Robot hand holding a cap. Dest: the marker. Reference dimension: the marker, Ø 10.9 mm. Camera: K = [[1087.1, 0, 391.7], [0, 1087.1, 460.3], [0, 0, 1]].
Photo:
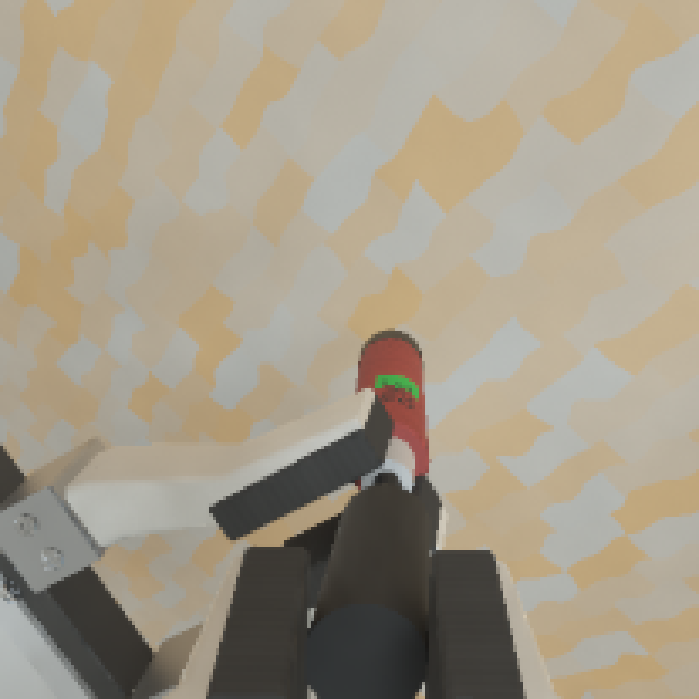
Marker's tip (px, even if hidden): [386, 500]
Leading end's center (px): [385, 526]
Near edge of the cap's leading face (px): [387, 483]
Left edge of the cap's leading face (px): [340, 524]
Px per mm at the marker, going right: 5.6
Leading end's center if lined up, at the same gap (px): [385, 527]
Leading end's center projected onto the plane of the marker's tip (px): [386, 499]
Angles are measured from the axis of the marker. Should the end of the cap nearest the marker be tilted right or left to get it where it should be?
left
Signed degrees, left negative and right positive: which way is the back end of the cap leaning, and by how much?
-2°
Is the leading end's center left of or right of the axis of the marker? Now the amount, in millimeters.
0.0 mm
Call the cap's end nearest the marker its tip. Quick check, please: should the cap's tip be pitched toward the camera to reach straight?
Yes
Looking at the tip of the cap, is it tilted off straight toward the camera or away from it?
Away
